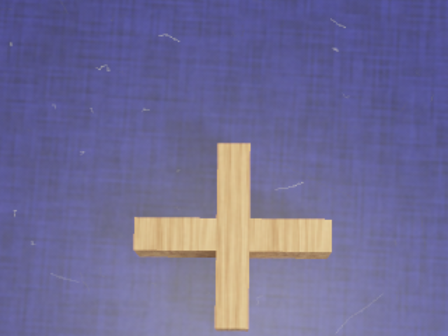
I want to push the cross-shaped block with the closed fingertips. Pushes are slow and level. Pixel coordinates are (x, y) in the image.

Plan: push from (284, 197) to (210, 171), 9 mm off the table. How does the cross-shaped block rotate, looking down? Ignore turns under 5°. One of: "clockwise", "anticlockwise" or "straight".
anticlockwise
